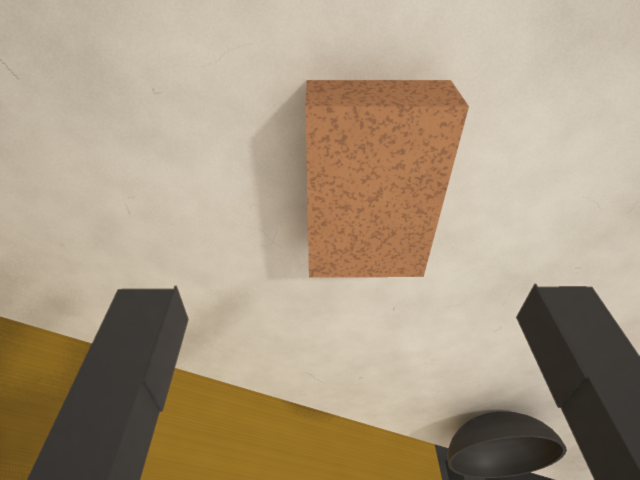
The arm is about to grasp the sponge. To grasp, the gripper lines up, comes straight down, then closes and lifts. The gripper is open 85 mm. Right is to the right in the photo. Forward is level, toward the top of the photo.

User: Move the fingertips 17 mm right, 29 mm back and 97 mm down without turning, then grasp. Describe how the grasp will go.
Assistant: It's held firmly, and lifts cleanly.

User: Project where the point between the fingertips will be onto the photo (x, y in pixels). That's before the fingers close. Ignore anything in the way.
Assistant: (371, 180)

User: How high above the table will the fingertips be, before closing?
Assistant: 4 mm

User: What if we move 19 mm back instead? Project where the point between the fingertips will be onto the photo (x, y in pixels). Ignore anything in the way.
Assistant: (350, 344)

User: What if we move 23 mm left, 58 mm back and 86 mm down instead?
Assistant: (289, 242)

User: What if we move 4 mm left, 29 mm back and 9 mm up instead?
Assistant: (336, 392)
